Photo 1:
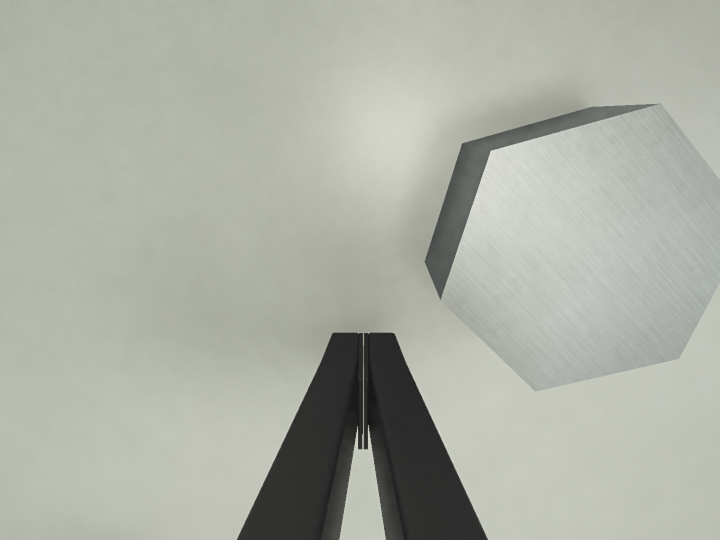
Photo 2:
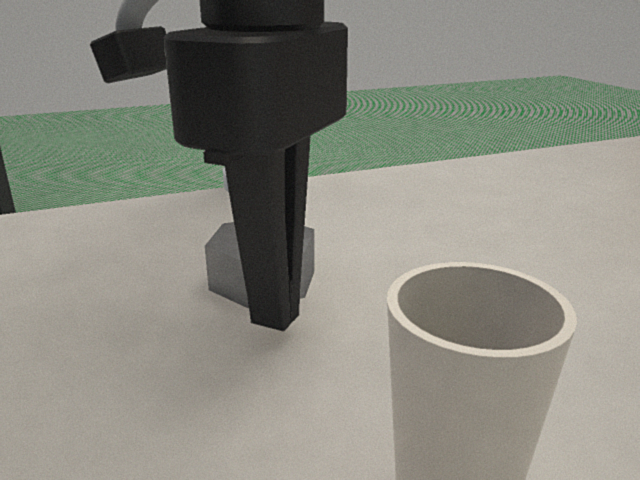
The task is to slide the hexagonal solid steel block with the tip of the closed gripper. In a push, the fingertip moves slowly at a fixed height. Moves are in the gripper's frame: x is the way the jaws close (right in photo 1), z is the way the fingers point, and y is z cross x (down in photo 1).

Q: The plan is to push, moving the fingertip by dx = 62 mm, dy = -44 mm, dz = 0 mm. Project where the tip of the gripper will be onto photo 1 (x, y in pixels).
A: (563, 239)

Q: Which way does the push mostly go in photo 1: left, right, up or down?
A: right

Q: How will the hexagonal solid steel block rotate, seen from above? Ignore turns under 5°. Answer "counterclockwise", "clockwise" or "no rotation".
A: no rotation

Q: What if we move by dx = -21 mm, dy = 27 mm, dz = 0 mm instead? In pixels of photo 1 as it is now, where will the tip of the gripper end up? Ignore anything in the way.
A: (305, 429)

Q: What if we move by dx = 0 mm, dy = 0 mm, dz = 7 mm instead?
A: (363, 354)
